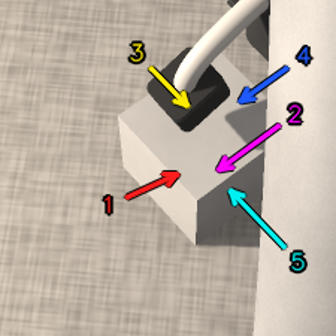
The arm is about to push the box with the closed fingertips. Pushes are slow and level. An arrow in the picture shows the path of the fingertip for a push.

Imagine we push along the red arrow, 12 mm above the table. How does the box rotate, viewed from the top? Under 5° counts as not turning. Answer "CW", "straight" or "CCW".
straight
